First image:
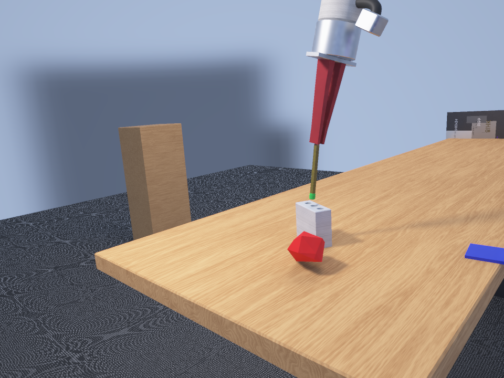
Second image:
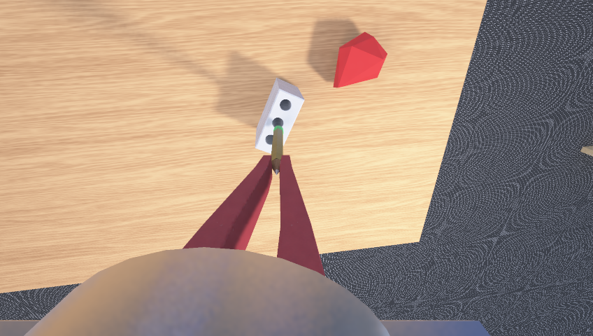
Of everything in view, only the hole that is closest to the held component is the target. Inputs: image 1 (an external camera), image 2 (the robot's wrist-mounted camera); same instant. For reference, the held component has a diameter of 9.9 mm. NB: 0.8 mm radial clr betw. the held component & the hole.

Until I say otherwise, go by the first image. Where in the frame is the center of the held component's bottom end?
[312, 199]
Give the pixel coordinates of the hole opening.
[314, 205]
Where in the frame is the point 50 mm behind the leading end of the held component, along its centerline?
[314, 168]
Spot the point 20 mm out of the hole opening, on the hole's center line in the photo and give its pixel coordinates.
[313, 193]
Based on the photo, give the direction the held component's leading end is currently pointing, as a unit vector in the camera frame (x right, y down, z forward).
[-0.04, 0.97, 0.24]
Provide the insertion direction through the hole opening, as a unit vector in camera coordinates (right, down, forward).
[0.06, 0.98, 0.21]
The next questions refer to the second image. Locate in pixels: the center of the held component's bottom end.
[278, 130]
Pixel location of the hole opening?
[277, 123]
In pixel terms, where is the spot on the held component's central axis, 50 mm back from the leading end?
[277, 146]
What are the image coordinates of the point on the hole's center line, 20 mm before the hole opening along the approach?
[278, 130]
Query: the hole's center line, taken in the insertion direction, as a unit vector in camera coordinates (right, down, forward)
[-0.11, -0.49, 0.86]
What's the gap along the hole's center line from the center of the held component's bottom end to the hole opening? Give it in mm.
10.5 mm
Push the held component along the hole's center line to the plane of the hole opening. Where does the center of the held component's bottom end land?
[277, 126]
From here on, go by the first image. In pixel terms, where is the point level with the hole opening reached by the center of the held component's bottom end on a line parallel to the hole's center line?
[312, 205]
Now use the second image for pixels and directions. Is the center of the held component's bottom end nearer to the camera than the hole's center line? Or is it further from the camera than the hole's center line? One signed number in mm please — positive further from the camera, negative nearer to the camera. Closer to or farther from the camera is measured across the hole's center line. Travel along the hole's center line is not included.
3.7
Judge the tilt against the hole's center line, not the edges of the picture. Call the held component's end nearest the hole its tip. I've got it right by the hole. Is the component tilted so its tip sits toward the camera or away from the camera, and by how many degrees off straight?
Tip away from the camera, 6°
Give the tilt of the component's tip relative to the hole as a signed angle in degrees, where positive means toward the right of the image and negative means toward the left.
+3°
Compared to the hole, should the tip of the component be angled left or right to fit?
Left.
